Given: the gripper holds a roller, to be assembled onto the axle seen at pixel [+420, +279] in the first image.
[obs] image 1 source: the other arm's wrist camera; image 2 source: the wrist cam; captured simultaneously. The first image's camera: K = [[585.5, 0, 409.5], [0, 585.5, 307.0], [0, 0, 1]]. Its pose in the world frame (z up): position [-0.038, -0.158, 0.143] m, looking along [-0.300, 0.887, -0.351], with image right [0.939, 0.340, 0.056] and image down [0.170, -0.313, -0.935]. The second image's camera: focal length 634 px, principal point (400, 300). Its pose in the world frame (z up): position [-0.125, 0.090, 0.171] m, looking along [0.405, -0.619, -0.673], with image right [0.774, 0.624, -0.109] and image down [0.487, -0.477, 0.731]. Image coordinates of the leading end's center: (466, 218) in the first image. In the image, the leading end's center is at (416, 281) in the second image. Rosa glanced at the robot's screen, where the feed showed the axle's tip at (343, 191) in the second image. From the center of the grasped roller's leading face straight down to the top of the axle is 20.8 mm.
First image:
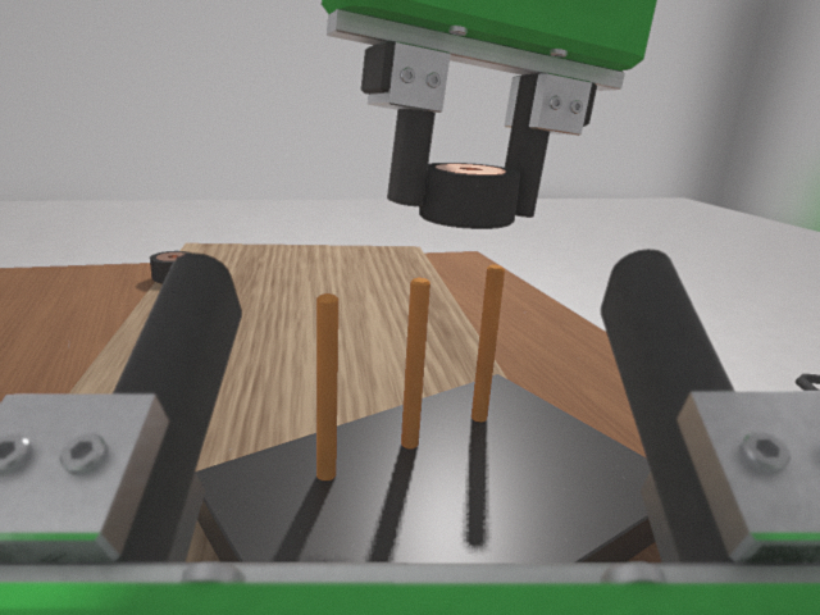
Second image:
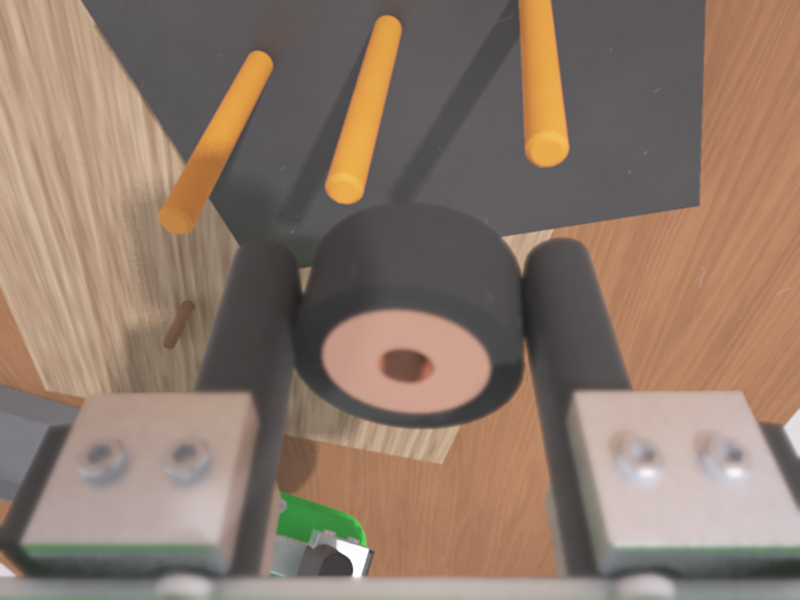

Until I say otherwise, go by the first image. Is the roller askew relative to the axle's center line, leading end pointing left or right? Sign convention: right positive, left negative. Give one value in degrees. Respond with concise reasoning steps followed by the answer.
Leading end at (466, 218)
10 mm back along its center line: (469, 188)
If it were straight, that would be at (469, 188)
The difference has a component of 0.0 px left
At about 3.04 px/mm, that's 0.0 / 3.04 = 0.0 mm
Its back end leans asin(0.0 / 10) = 0° that way
Answer: 0
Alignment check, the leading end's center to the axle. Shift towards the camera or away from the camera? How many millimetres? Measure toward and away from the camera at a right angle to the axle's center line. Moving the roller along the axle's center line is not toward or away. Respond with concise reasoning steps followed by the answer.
The first image: leading end at (466, 218), axle at (420, 279)
The second image: leading end at (416, 281), axle at (343, 191)
Let g be the gap along the axis, d the offset away from the first image's camera, and s the offset to the right in the first image
s ≈ 13.7 mm
In the first image it looks 21.5 mm out along the axis: 0.95 g + 0.31 d - 0.01 s = 21.5
In the second image it looks 10.0 mm out along the axis: 0.63 g - 0.77 d + 0.1 s = 10.0
Solving: g = 20.9 mm, d = 5.9 mm
Answer: Towards, 5.9 mm
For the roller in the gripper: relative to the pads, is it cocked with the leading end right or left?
Right
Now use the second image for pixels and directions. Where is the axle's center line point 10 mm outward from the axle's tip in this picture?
(333, 228)
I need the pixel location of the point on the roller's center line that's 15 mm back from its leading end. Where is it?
(406, 358)
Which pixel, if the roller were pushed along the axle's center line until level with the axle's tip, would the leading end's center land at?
(427, 197)
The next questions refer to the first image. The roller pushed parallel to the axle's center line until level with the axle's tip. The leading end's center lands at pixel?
(460, 277)
